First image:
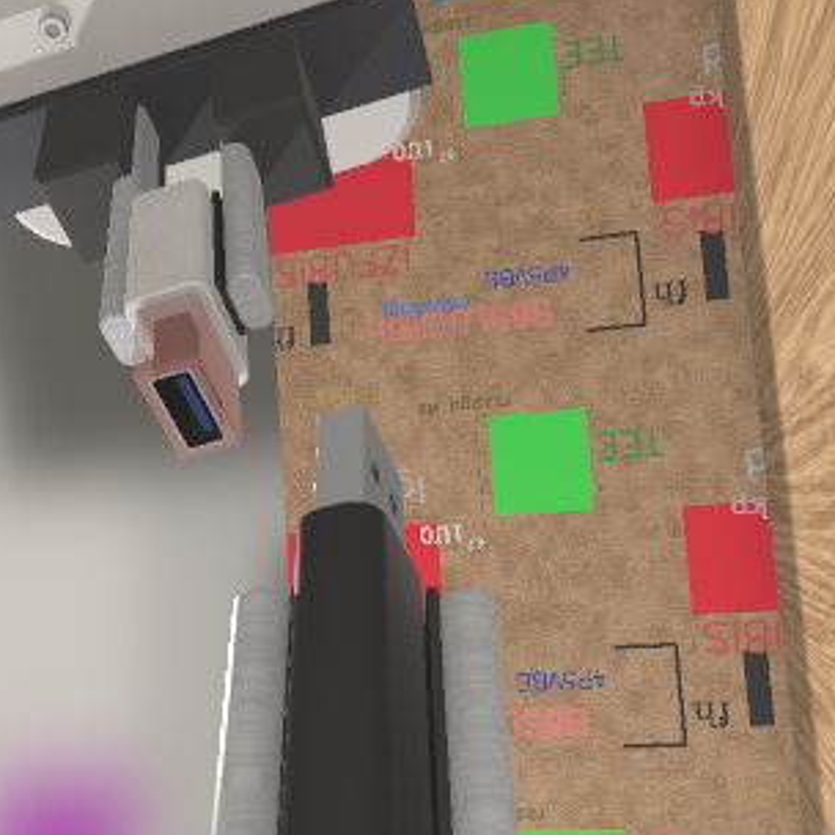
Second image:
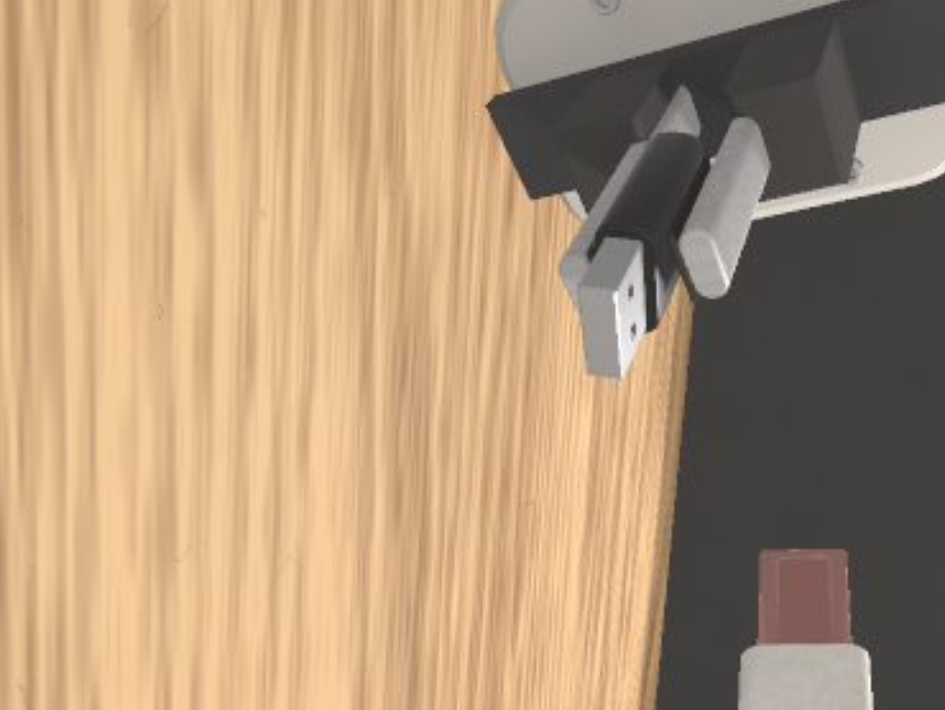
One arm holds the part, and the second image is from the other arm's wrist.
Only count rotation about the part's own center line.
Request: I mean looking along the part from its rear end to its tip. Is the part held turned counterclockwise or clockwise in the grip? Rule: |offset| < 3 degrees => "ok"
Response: Counterclockwise

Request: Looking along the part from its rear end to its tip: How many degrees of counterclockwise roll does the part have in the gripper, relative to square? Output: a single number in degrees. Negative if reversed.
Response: 19

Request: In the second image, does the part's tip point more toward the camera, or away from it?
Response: Toward
